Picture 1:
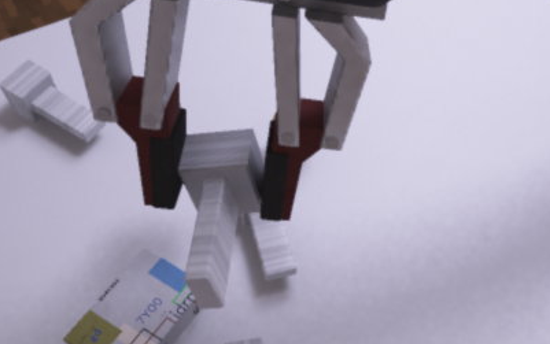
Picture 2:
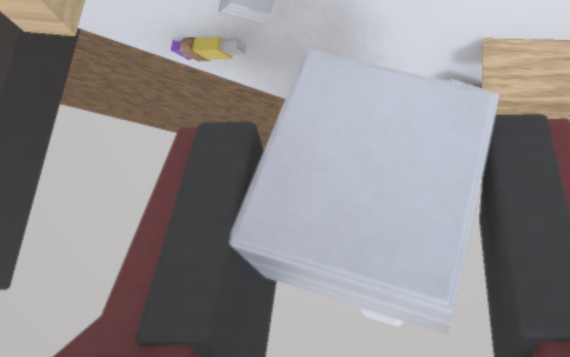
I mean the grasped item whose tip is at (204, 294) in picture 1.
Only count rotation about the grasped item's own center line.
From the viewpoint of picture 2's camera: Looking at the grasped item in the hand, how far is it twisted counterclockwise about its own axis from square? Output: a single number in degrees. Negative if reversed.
-16

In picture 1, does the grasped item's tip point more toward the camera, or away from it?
Toward
